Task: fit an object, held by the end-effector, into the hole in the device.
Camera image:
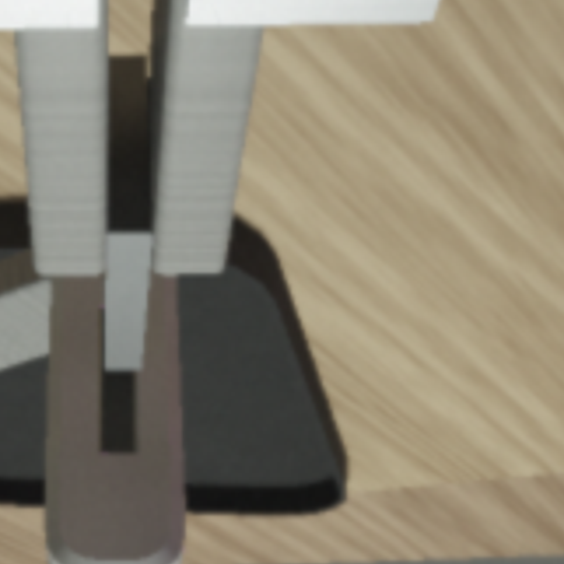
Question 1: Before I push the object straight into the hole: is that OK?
Not yet. Tilt the object's back end 5° away from the camera, pivoting on its leading end. Move the object 3.0 mm towards the camera. Then push it straight in.
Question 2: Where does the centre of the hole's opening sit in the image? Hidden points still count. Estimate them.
(118, 377)
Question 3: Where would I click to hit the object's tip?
(121, 291)
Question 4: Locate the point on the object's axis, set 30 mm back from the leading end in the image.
(126, 168)
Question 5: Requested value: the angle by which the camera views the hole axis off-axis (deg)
27°
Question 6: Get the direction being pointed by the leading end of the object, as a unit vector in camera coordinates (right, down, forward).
[0.04, 0.47, 0.88]
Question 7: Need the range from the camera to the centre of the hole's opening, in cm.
17.4 cm
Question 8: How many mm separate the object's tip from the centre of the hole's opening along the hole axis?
18.8 mm
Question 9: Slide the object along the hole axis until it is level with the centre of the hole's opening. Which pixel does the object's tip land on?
(119, 358)
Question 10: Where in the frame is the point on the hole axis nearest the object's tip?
(120, 310)
